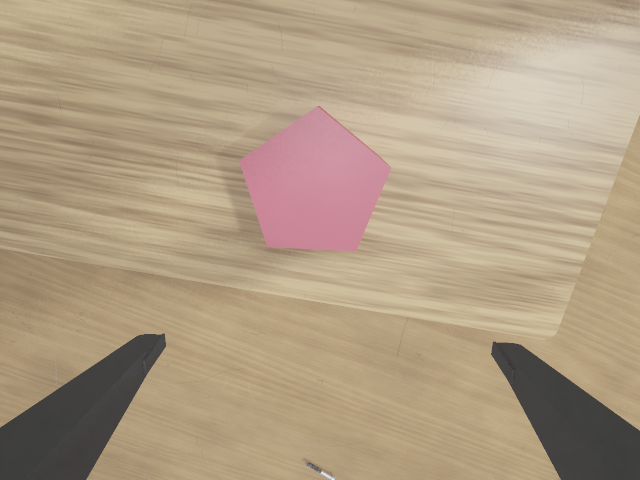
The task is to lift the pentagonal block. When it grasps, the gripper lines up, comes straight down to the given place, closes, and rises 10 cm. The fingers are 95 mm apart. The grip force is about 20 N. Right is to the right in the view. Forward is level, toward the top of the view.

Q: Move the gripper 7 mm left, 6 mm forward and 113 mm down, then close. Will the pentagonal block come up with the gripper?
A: Yes

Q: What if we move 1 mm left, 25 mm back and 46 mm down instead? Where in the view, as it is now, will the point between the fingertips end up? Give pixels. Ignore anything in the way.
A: (326, 338)

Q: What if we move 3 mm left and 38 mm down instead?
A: (320, 289)

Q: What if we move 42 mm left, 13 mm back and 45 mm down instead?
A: (224, 312)

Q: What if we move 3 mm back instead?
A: (327, 354)
